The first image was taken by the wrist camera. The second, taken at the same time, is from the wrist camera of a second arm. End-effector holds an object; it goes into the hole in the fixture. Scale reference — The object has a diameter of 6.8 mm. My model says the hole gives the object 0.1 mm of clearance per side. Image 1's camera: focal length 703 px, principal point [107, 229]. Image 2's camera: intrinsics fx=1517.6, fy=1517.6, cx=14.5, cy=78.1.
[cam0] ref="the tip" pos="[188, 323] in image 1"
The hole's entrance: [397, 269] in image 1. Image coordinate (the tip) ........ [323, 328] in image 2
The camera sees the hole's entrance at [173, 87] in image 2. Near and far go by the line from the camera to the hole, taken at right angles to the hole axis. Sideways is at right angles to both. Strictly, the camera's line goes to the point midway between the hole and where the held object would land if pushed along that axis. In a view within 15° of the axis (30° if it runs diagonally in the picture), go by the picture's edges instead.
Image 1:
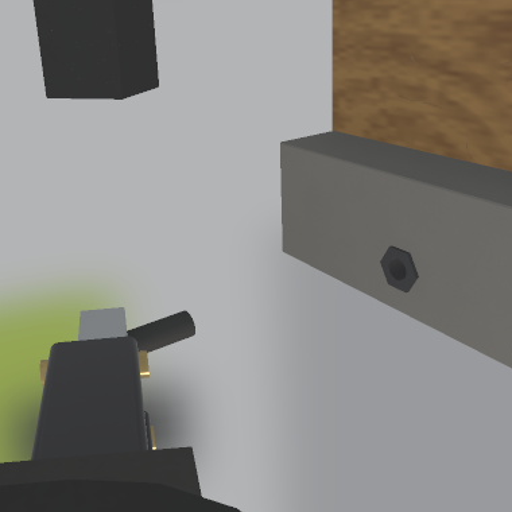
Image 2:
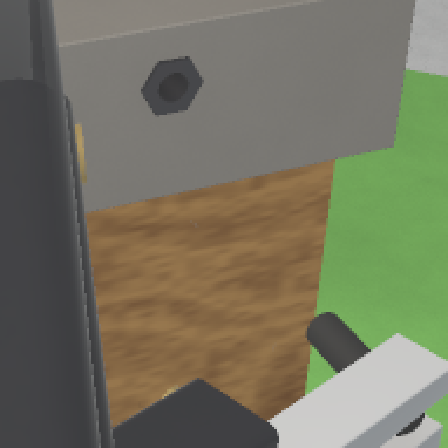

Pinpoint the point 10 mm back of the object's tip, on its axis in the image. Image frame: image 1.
[153, 335]

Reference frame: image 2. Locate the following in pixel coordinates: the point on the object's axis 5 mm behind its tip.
[338, 344]

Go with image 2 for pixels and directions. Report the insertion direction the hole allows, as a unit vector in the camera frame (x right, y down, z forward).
[-0.36, -0.45, 0.81]

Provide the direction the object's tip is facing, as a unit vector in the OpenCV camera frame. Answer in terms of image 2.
[-0.34, -0.41, 0.85]

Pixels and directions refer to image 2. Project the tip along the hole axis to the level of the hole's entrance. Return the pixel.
[138, 124]

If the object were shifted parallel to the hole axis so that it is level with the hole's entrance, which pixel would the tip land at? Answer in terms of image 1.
[418, 254]

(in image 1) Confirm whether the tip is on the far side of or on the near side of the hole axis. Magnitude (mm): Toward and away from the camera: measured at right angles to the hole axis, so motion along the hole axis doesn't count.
10.5 mm to the near side

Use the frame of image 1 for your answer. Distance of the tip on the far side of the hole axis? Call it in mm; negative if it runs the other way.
-10.5
